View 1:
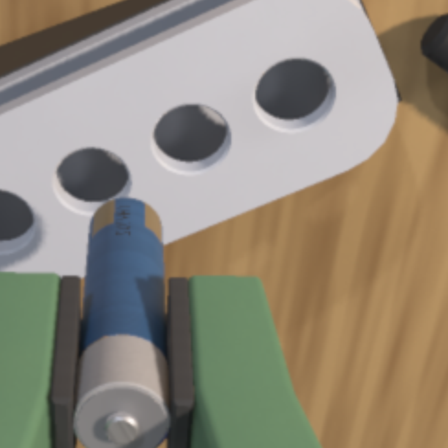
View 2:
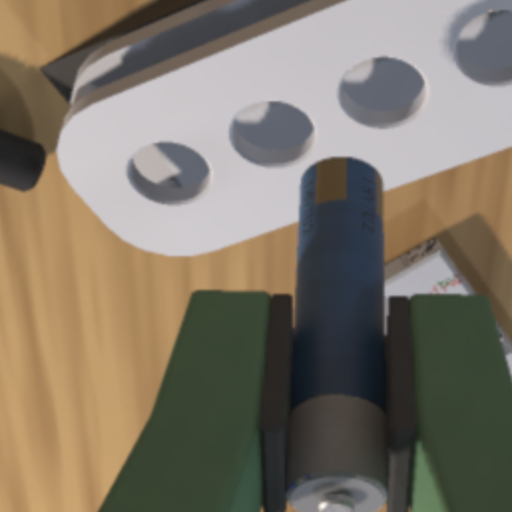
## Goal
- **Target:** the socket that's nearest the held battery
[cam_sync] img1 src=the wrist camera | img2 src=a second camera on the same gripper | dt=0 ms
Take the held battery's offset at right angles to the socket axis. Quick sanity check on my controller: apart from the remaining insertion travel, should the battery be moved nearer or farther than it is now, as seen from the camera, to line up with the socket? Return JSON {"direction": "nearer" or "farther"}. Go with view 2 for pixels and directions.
{"direction": "nearer"}

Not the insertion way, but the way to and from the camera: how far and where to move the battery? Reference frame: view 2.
1.7 mm closer to the camera

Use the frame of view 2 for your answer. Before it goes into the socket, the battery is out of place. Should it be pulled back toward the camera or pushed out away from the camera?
Pulled back

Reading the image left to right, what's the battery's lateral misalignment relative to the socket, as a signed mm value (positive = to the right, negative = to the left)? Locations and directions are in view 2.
-5.5 mm

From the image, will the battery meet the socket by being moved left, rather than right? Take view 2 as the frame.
No

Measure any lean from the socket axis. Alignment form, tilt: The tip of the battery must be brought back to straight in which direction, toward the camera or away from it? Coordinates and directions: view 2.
The tip must be brought back 5° away from the camera.

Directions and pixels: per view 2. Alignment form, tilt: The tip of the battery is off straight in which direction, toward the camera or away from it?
The tip is off straight by 5° toward the camera.

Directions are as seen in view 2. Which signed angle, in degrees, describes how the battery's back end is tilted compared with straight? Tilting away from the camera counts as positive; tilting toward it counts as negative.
+5°
